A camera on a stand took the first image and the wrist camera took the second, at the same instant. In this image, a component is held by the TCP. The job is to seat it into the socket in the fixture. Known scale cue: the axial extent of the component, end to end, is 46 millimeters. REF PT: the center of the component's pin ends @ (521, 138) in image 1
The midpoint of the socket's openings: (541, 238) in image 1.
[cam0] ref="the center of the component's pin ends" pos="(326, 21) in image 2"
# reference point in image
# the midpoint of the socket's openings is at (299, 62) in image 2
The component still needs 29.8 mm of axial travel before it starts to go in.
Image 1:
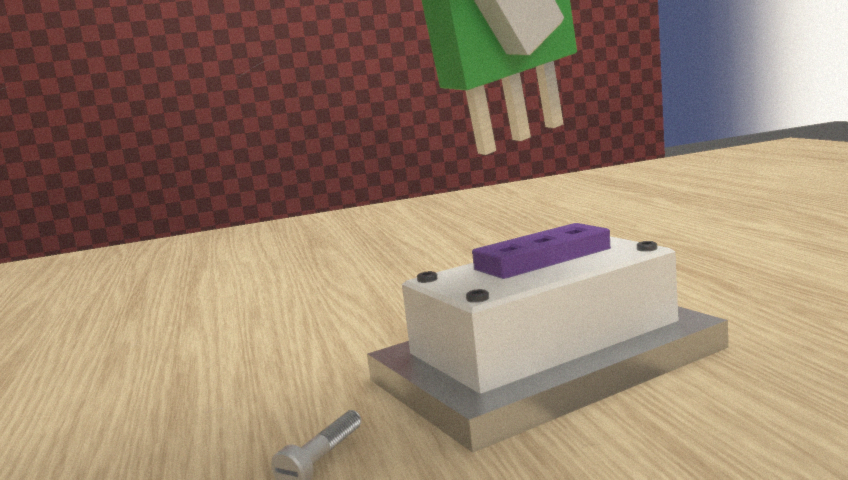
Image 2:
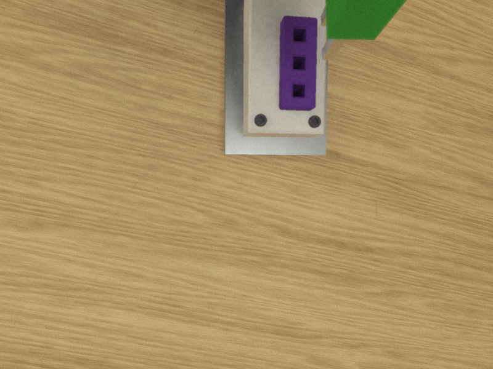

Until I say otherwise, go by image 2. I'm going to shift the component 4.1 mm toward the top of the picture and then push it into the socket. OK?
Not yet. That move goes the wrong way. Tilt the component's rear end 5 deg right and 10 deg toward the bottom of the picture, pivoting on its tip. Move the component 4.1 mm toward the bottom of the picture. Then guide it straight in.
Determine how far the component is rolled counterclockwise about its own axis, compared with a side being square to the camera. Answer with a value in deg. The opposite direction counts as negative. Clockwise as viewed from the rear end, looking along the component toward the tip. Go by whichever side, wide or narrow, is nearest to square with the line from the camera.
26
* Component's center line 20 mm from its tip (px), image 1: (509, 67)
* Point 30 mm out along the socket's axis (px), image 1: (533, 135)
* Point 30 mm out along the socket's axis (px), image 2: (326, 33)
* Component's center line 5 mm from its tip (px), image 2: (330, 11)
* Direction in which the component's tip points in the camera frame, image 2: [-0.05, 0.10, 0.99]
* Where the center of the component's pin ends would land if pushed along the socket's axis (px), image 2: (300, 53)
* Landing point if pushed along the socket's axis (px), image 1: (530, 241)
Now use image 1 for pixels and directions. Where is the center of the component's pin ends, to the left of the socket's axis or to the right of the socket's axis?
Left
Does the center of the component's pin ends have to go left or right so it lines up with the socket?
Right
